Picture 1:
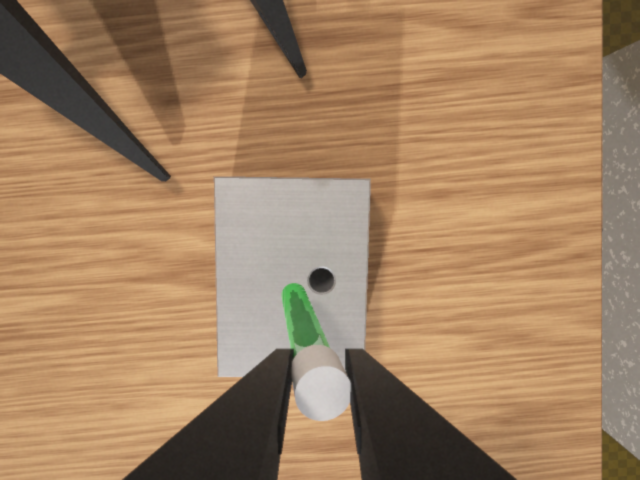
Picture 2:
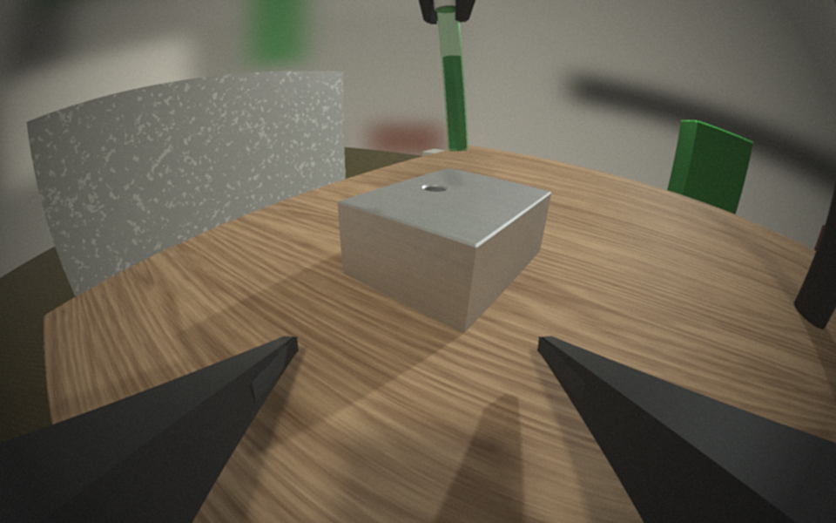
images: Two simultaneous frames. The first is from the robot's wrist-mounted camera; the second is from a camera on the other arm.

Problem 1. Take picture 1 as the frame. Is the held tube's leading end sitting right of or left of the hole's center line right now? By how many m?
Left, 0.0125 m
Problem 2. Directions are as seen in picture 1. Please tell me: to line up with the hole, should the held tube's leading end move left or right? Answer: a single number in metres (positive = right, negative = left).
0.0125
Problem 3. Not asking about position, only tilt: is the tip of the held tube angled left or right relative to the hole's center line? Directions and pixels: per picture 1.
Left
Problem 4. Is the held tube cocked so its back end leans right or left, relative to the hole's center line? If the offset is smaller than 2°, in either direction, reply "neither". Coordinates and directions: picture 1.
Right
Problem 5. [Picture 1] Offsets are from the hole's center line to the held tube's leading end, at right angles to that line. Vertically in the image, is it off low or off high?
Low
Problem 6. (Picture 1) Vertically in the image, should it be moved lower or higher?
Higher
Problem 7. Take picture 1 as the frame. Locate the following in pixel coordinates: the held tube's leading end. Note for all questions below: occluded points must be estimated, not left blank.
(293, 294)
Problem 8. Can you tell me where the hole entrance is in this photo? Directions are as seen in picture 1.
(321, 280)
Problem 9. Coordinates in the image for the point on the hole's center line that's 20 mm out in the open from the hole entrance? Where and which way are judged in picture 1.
(321, 290)
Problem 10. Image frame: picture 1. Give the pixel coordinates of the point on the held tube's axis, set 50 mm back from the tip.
(305, 333)
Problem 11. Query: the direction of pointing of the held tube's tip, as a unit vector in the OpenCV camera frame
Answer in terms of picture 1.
[-0.14, -0.14, 0.98]
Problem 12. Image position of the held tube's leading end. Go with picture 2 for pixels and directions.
(458, 150)
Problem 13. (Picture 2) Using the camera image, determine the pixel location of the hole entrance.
(434, 187)
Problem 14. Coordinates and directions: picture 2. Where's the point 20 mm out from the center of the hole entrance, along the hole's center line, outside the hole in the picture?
(436, 152)
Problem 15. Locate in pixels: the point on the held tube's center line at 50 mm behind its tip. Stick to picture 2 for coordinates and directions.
(451, 56)
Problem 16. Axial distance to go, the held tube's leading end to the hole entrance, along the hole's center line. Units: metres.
0.0230 m
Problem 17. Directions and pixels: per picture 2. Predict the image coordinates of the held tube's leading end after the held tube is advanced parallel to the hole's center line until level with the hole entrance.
(455, 192)
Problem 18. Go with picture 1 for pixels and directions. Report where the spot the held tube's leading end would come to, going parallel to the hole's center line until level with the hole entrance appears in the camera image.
(296, 283)
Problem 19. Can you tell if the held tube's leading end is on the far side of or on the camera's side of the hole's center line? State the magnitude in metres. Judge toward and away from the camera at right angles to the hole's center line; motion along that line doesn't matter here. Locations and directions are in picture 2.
Camera's side, 0.0054 m
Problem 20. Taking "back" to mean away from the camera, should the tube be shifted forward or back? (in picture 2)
back
